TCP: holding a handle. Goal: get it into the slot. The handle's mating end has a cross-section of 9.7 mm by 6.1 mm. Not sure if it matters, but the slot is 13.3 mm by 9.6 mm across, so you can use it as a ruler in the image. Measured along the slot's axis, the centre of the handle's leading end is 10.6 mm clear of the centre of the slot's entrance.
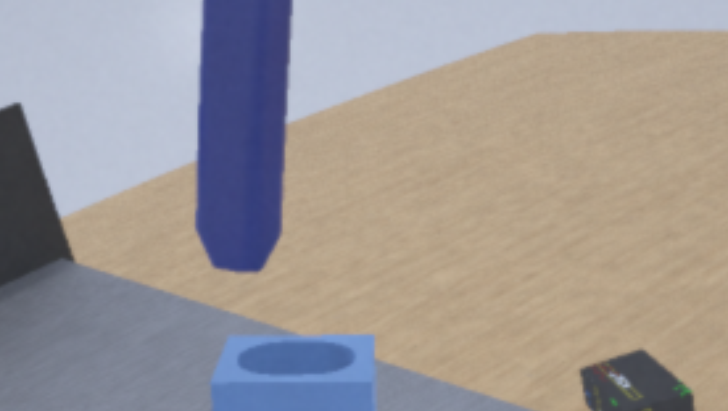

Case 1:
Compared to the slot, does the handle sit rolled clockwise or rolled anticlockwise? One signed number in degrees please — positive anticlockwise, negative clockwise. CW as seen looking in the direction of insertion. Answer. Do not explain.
-22
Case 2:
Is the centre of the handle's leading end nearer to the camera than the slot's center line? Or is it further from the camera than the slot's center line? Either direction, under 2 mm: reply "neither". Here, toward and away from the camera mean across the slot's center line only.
neither
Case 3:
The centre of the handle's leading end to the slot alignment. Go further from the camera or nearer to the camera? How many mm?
Nearer, 1 mm
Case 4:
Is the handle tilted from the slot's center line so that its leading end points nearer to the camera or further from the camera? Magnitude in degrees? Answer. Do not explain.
Nearer, 2 deg
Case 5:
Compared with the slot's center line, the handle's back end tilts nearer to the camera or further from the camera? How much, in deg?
Further, 2 deg
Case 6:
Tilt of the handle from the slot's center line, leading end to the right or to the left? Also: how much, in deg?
Left, 5 deg
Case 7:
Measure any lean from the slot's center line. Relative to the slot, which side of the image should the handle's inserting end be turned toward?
Right
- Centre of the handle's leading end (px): (237, 267)
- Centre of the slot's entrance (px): (296, 357)
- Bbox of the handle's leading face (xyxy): [211, 261, 262, 273]
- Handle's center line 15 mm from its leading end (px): (241, 130)
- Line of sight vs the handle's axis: 74 deg
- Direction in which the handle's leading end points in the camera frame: [-0.07, 0.92, 0.39]
